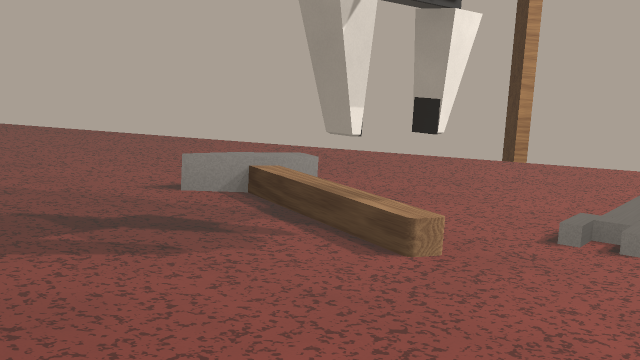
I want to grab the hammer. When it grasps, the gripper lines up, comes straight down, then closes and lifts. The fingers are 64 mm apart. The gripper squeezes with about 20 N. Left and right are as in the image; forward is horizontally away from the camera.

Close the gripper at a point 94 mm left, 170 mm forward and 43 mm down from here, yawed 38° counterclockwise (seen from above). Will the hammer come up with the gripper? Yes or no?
Yes
